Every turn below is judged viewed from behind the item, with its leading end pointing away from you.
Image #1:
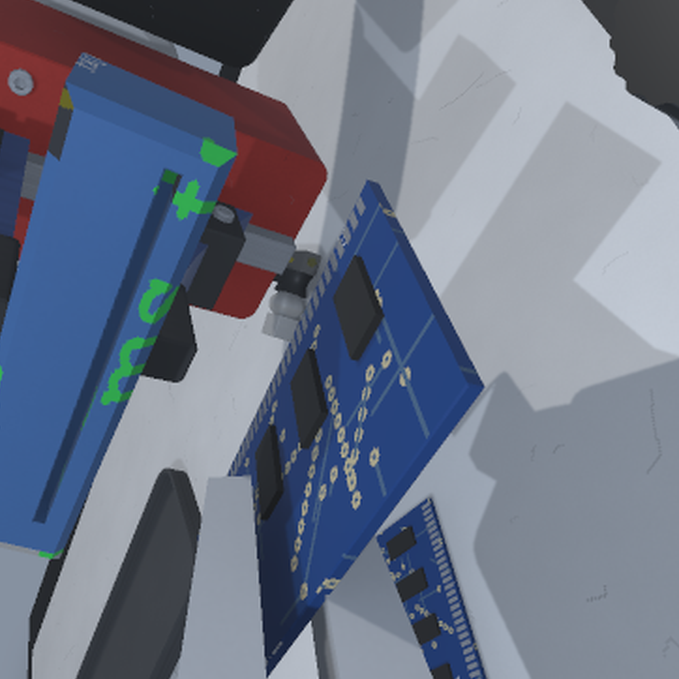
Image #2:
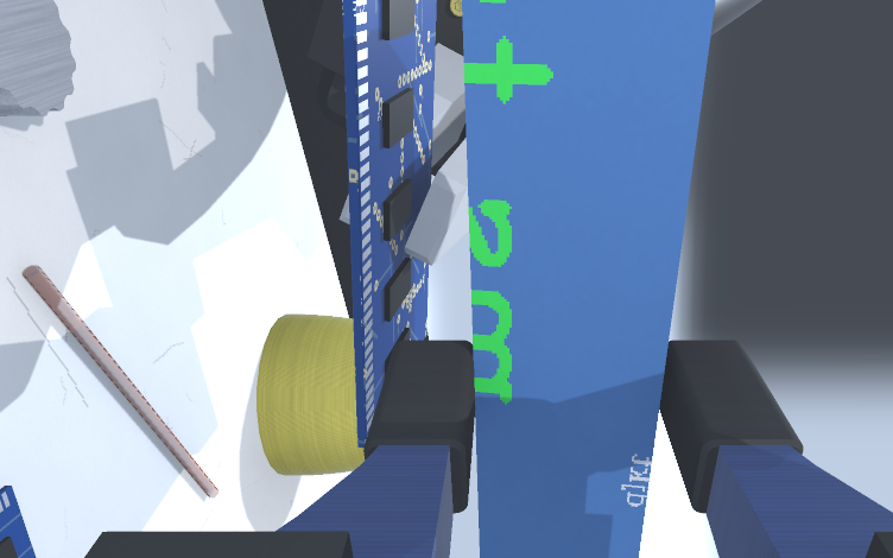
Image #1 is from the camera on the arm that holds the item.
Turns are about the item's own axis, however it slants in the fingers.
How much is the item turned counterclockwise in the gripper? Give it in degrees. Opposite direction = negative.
-21
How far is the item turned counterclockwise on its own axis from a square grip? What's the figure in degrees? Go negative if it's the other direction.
-21
